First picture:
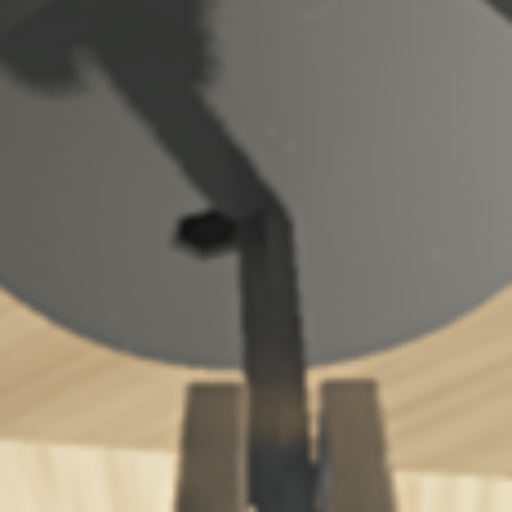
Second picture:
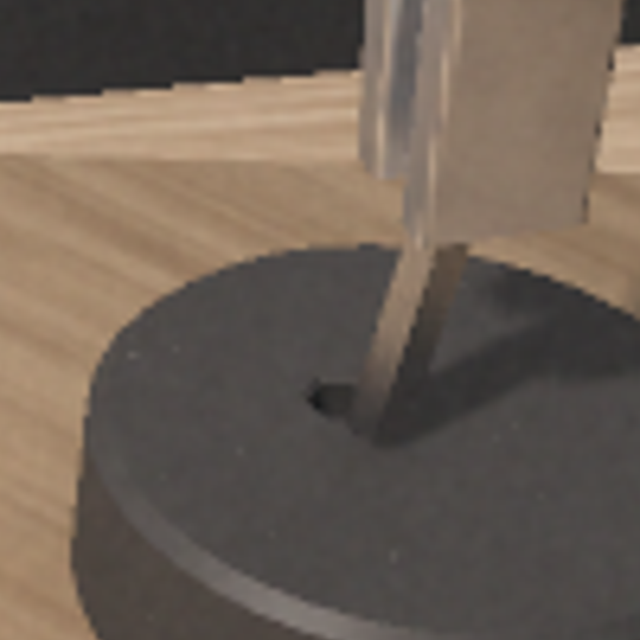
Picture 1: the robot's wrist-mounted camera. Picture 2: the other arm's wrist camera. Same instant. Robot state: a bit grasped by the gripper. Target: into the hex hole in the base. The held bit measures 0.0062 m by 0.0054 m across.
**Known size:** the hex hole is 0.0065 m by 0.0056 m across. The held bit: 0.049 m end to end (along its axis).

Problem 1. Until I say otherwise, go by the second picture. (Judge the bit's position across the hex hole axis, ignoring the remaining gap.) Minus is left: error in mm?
3.3 mm
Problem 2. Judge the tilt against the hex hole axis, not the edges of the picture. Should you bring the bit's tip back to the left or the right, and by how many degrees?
The right, 7°
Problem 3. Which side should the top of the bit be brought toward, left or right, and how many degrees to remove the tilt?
Left, 7°
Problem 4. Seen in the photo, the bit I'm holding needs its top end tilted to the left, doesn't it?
Yes
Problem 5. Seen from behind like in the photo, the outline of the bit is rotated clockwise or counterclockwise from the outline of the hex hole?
counterclockwise
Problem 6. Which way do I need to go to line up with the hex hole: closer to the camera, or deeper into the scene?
Deeper into the scene.
